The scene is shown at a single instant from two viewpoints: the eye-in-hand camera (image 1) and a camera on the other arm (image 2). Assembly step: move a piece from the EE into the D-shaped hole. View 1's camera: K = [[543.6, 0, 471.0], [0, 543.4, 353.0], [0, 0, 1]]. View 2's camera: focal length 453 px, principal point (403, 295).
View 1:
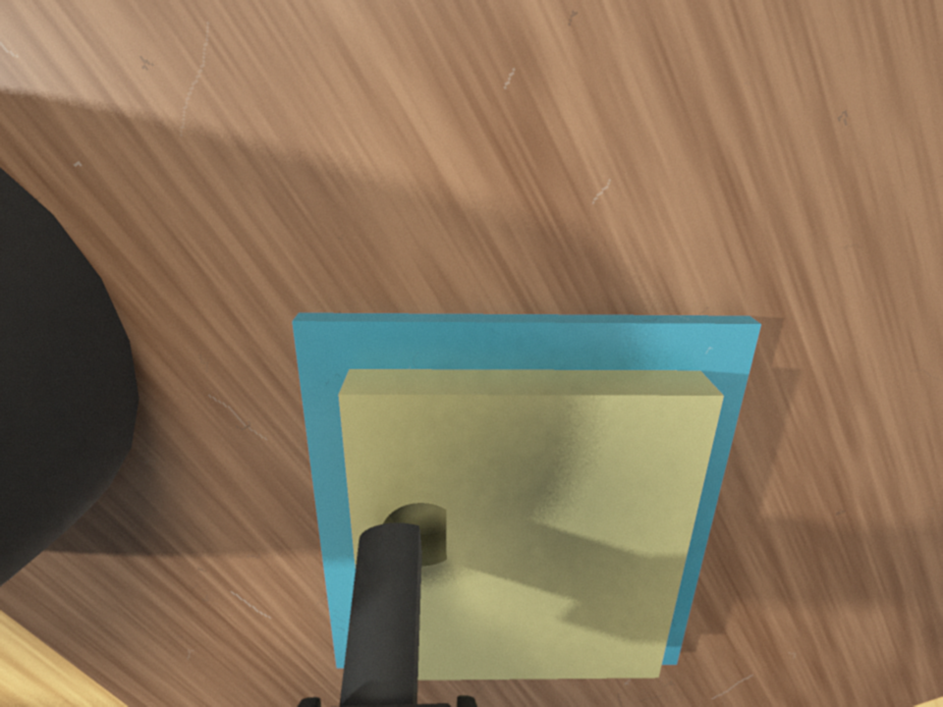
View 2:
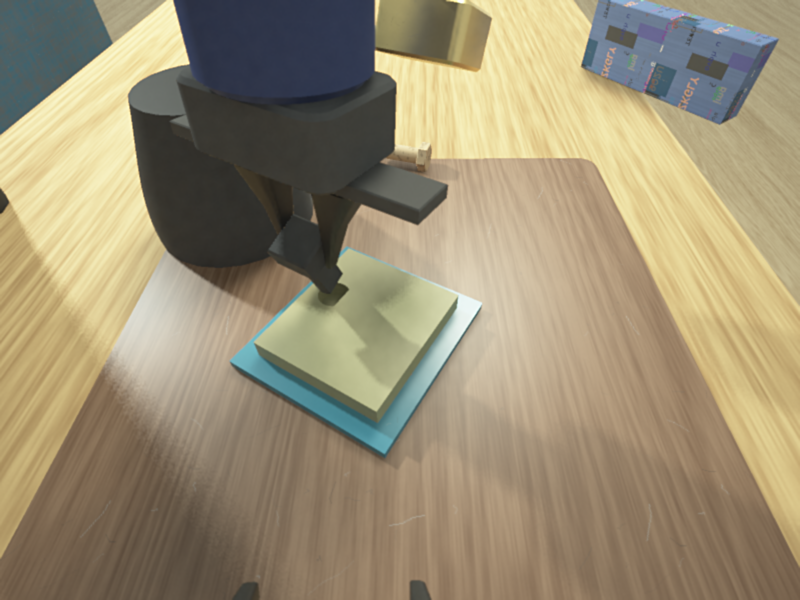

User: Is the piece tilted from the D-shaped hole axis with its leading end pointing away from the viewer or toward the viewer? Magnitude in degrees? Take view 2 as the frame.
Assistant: 16° away

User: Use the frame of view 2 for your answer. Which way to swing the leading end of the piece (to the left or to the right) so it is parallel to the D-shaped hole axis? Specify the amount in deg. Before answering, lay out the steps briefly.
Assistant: Leading end at (330, 280)
30 mm back along its center line: (307, 251)
If it were straight, that would be at (321, 233)
The difference has a component of 17.0 px to the left
At about 2.33 px/mm, that's 17.0 / 2.33 = 7.3 mm
Its back end leans asin(7.3 / 30) = 14° that way, so its leading end points to the right
So: 14° left

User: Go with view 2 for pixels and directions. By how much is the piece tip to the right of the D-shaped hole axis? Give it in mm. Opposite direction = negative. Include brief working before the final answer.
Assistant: Leading end at (330, 280), D-shaped hole at (333, 294)
Gap along the axis ≈ 4.9 mm
Pushed straight in, it lands at (331, 287)
Its miss has a component of 1.2 px to the left
Scale that way ≈ 2.04 px/mm
Offset = 1.2 / 2.04 = 0.6 mm
So: -0.6

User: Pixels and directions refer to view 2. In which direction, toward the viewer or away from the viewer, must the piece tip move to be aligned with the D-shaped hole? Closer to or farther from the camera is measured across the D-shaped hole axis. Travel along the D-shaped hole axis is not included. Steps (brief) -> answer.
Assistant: View 2: leading end at (330, 280), D-shaped hole at (333, 294)
View 1: leading end at (398, 541), D-shaped hole at (421, 535)
Let g be the gap along the axis, d the offset away from view 2's camera, and s the offset to the right in view 2
s ≈ -0.6 mm
In view 2 it looks 6.9 mm out along the axis: 0.68 g + 0.73 d = 6.9
In view 1 it looks 1.3 mm out along the axis: 0.68 g - 0.47 d - 0.56 s = 1.3
Solving: g = 4.8 mm, d = 4.9 mm
So: Toward
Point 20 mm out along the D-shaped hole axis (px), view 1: (413, 624)
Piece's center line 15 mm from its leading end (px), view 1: (392, 628)
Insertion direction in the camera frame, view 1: [-0.02, -0.41, 0.91]
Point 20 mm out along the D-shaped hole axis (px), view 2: (328, 264)
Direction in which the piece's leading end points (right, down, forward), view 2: [0.18, 0.38, 0.90]
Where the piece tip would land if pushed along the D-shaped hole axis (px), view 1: (401, 522)

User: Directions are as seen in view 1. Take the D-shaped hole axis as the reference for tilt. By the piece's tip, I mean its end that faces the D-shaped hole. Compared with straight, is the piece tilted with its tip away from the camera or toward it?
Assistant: It's tilted with its tip toward the camera.

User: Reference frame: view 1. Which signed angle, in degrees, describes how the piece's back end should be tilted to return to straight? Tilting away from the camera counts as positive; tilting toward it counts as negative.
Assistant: -21°
